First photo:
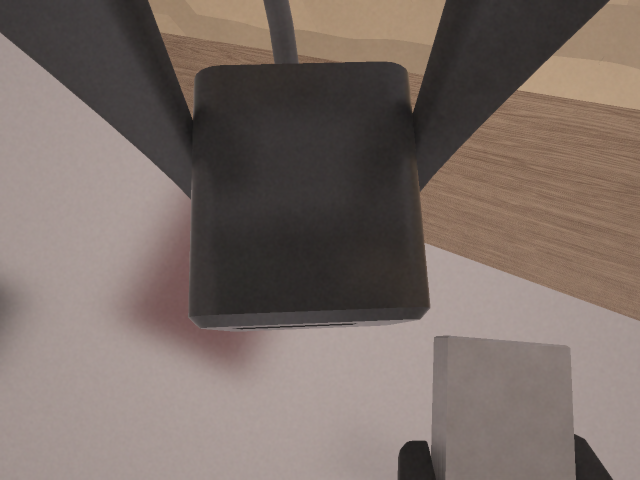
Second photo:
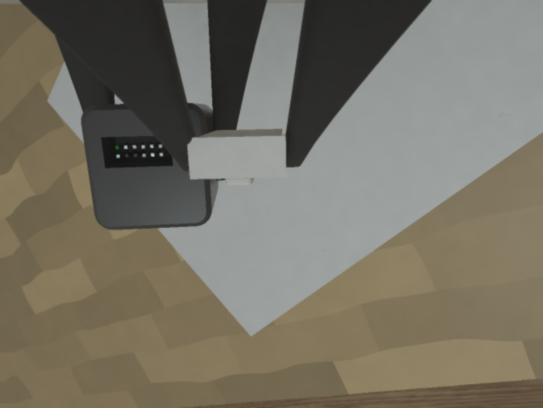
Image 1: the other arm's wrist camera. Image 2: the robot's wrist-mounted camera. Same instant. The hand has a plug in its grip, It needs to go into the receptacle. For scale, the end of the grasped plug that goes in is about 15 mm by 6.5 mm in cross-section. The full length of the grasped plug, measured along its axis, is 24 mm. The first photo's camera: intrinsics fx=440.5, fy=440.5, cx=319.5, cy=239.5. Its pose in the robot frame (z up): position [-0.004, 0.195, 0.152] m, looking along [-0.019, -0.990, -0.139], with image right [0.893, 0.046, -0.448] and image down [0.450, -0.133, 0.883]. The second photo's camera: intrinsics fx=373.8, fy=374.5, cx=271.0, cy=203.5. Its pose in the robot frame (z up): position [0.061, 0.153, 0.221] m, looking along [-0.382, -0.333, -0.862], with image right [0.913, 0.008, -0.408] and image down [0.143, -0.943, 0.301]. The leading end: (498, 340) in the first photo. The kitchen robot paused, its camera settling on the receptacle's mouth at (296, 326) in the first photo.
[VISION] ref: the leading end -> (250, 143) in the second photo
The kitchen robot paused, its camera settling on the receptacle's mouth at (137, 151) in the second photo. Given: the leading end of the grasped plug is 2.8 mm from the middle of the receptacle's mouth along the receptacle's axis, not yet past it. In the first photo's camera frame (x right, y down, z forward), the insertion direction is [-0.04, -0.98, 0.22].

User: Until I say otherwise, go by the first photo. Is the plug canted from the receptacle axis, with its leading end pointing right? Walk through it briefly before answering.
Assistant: Leading end at (498, 340)
10 mm back along its center line: (498, 422)
If it were straight, that would be at (508, 422)
The difference has a component of 10.0 px left
At about 8.42 px/mm, that's 10.0 / 8.42 = 1.2 mm
Its tail end leans asin(1.2 / 10) = 7° that way, so its leading end points right
Answer: Yes
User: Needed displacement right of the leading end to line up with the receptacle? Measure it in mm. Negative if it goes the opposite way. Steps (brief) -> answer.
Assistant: Leading end at (498, 340), receptacle at (296, 326)
Gap along the axis ≈ 2.8 mm
Pushed straight in, it lands at (495, 318)
Its miss has a component of 199.5 px right
Scale that way ≈ 7.69 px/mm
Offset = 199.5 / 7.69 = 25.9 mm
Answer: -25.9
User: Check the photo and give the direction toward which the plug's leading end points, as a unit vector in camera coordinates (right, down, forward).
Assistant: [0.08, -0.97, 0.22]
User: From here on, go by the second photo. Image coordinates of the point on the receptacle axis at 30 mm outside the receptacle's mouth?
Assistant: (86, 174)
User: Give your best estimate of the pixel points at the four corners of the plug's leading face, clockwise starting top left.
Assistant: (216, 130), (282, 128), (283, 157), (218, 158)
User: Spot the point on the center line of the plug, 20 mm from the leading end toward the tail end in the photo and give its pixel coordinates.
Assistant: (239, 155)
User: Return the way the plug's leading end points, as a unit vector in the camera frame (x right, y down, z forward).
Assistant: [0.04, -0.25, 0.97]
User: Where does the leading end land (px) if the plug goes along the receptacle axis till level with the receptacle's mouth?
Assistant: (249, 142)
